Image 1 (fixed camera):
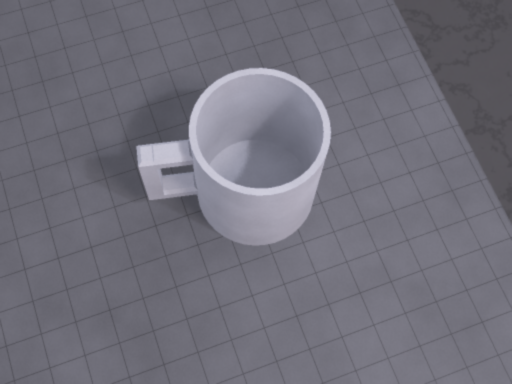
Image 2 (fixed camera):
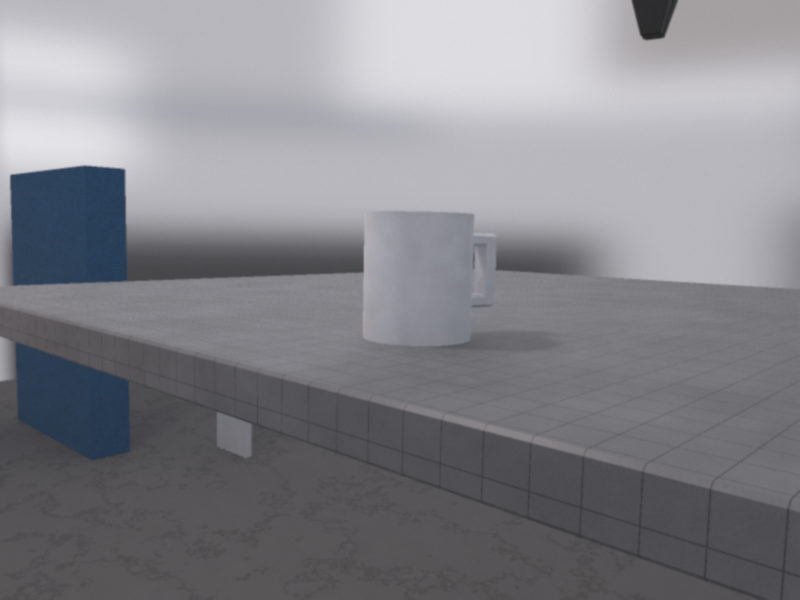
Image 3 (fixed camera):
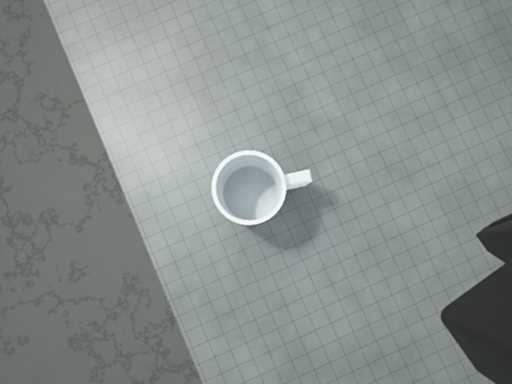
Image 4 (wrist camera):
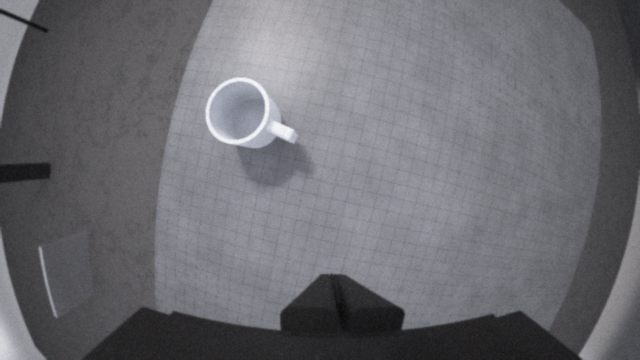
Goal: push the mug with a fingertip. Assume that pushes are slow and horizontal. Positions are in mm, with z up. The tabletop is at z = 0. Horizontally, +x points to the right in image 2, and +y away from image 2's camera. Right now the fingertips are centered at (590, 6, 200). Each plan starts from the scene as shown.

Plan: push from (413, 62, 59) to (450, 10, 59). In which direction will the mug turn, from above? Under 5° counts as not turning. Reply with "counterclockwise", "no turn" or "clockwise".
clockwise

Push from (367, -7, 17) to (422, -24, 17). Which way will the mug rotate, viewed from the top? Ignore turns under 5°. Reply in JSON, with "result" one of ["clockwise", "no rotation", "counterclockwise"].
{"result": "counterclockwise"}
